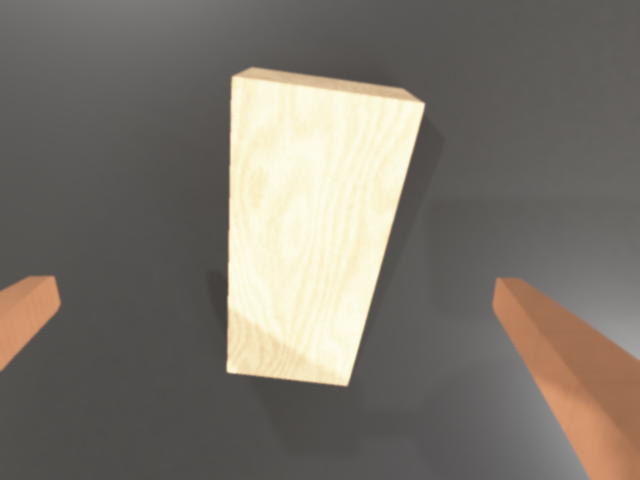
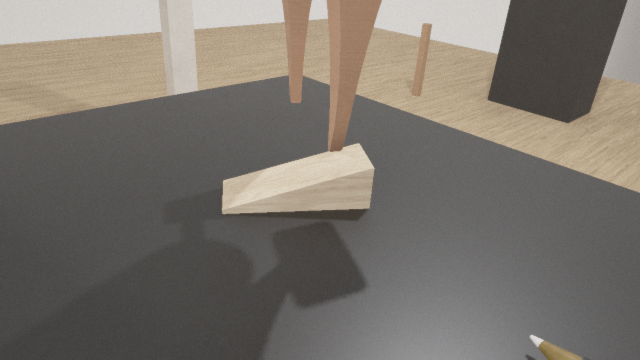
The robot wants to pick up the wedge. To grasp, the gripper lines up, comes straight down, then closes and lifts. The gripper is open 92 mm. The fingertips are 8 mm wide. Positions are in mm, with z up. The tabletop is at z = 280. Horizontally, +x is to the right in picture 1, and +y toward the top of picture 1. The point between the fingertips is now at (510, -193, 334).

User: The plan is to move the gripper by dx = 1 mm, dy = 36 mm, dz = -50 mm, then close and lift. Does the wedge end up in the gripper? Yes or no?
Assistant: Yes

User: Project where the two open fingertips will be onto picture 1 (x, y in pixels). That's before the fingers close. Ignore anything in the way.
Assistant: (124, 87) and (459, 87)

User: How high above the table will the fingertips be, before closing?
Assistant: 4 mm
